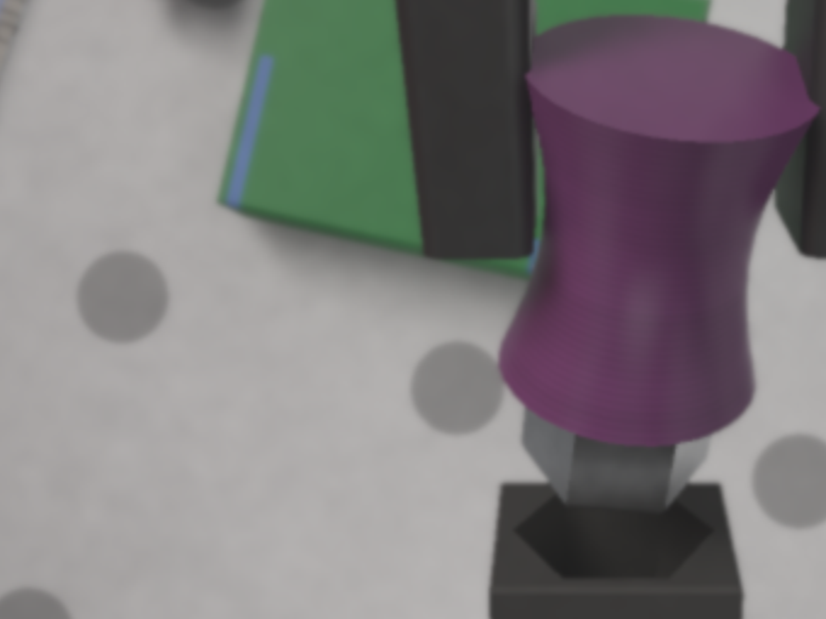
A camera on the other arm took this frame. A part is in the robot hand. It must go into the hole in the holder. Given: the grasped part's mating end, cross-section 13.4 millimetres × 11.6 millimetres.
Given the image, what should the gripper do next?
Tilt the part's tail end 6° left and 13° away from the camera, pivoting on its tip. Then guide it straight in.
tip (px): [613, 457]
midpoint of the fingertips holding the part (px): [660, 228]
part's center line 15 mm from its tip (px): [639, 284]
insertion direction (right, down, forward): [0.00, 0.91, 0.41]
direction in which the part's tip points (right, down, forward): [-0.10, 0.79, 0.61]
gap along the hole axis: 6.1 mm
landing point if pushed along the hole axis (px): [612, 530]
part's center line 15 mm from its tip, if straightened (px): [615, 259]
